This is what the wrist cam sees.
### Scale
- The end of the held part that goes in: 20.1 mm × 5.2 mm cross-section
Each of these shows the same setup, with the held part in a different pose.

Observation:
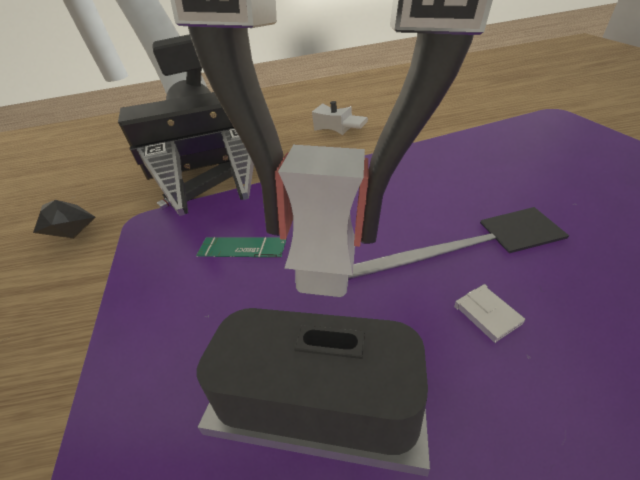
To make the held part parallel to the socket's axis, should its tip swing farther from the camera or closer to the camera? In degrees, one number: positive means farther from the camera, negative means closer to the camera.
-2

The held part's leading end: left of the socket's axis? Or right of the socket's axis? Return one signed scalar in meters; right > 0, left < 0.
-0.0013

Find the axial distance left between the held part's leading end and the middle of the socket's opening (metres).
0.0204 m

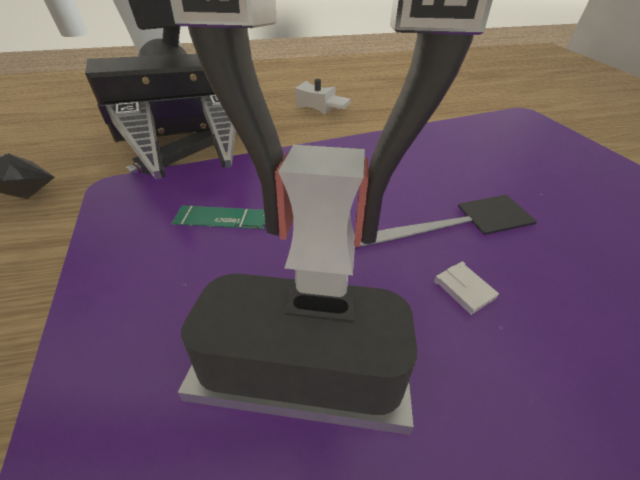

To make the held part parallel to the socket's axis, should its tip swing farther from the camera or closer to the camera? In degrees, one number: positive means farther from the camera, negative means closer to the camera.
0

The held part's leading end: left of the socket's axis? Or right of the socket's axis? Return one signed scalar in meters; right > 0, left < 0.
0.0000

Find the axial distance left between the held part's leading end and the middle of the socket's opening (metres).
0.0079 m

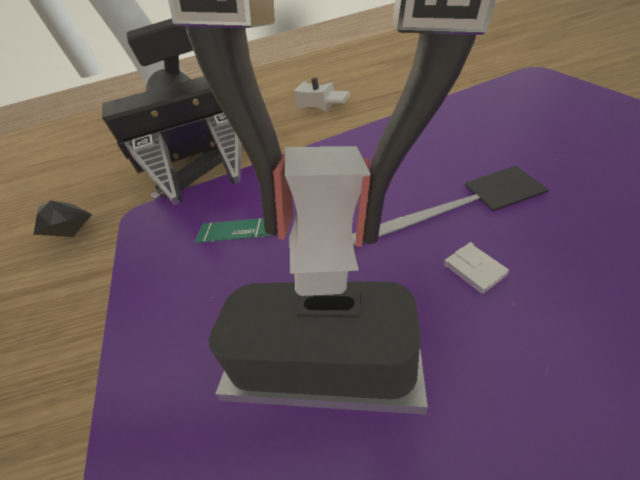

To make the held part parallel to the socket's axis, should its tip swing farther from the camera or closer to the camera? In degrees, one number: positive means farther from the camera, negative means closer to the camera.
0

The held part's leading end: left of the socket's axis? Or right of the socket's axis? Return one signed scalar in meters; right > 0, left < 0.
-0.0021

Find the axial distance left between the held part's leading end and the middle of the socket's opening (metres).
0.0165 m

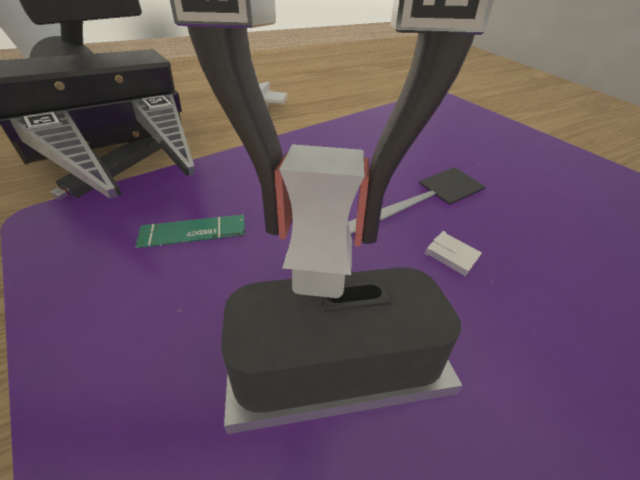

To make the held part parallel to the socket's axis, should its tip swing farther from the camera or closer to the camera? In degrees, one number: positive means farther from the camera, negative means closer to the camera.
2

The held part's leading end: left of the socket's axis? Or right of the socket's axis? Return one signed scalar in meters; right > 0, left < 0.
-0.0148

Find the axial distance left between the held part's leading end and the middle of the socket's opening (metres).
0.0035 m

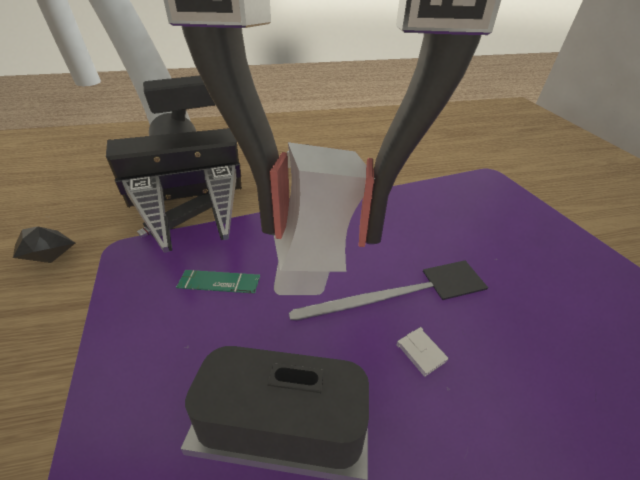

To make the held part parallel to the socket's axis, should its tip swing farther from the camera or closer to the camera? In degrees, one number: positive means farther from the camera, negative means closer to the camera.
-2

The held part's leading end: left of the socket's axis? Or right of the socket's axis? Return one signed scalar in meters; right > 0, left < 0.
0.0020

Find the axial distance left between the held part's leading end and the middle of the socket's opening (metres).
0.0637 m

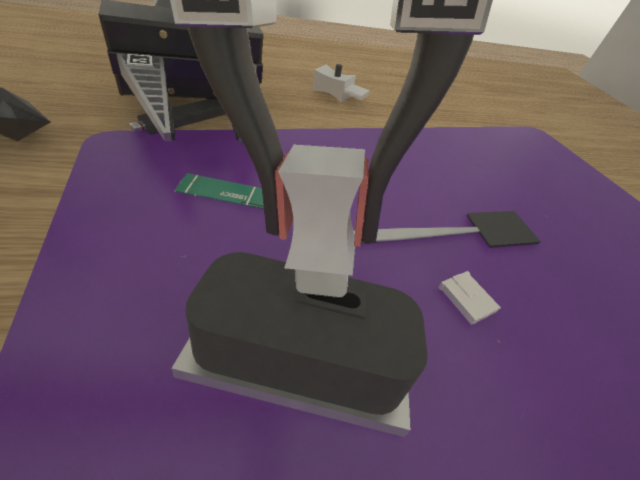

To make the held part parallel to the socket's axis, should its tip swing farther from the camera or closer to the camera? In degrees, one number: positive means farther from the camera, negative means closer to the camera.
0

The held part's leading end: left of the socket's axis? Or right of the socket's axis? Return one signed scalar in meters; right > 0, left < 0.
-0.0049

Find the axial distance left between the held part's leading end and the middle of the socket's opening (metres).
0.0016 m
